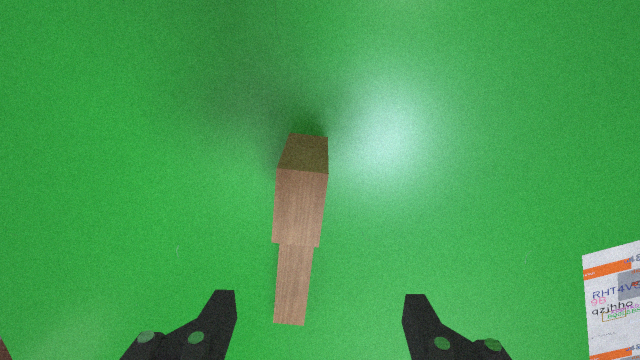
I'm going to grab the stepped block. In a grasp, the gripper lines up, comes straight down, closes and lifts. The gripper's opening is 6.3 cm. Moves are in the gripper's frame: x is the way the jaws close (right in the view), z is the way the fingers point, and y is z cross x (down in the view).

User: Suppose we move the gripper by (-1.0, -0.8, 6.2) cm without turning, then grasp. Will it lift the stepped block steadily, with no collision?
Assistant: Yes

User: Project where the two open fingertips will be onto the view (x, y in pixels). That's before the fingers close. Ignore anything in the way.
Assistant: (243, 207) and (360, 210)

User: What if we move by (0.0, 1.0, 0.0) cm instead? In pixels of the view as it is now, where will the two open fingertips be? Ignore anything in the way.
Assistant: (238, 324) and (400, 328)

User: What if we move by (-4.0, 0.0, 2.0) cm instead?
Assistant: (154, 268) and (299, 271)

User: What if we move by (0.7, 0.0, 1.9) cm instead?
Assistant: (263, 272) and (410, 275)
